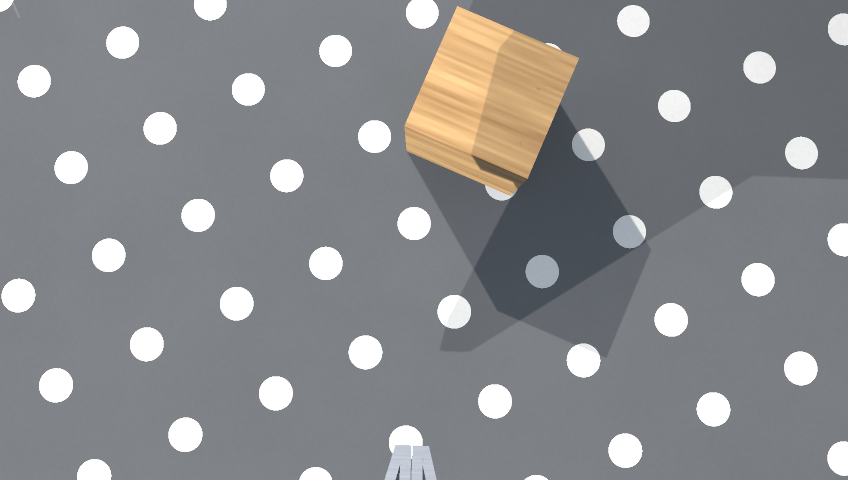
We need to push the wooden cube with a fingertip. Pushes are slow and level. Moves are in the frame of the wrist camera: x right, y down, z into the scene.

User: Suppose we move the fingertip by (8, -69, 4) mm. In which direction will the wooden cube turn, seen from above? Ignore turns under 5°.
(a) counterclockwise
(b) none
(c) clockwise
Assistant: c

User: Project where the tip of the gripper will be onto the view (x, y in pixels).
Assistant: (451, 117)

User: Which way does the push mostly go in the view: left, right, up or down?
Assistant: up

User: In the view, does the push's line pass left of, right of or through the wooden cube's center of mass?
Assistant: Left of it

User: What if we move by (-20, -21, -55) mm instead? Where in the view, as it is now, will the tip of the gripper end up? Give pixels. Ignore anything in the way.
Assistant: (242, 418)

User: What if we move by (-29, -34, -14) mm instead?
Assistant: (254, 289)
